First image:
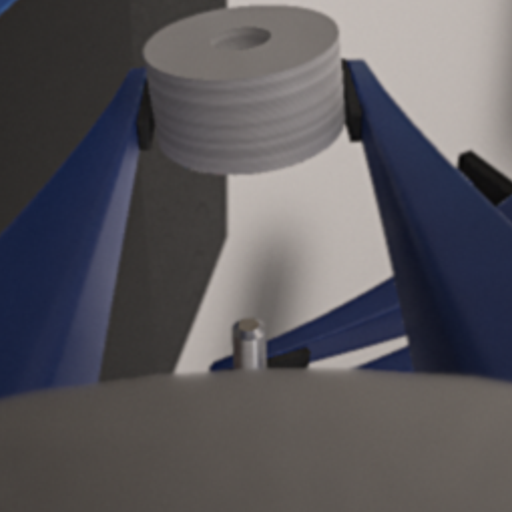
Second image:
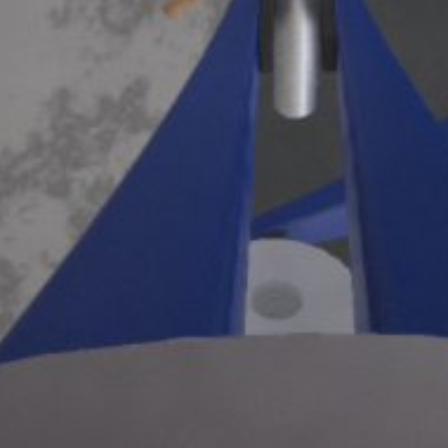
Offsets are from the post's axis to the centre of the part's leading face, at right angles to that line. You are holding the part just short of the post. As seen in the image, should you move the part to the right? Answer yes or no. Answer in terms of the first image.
No

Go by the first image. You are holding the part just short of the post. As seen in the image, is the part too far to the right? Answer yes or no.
Yes

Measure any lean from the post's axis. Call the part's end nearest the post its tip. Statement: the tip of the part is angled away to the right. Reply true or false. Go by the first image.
true

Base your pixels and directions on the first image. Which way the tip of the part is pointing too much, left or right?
It points too much to the right.

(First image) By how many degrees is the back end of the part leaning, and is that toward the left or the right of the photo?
4°, toward the left.

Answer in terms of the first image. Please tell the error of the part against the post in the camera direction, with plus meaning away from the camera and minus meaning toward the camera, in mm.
+3.8 mm

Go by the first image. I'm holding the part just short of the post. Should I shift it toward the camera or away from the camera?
I should shift it toward the camera.

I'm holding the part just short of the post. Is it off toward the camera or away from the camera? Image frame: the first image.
It's off away from the camera.

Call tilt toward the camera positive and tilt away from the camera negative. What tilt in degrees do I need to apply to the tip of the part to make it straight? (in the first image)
-2°
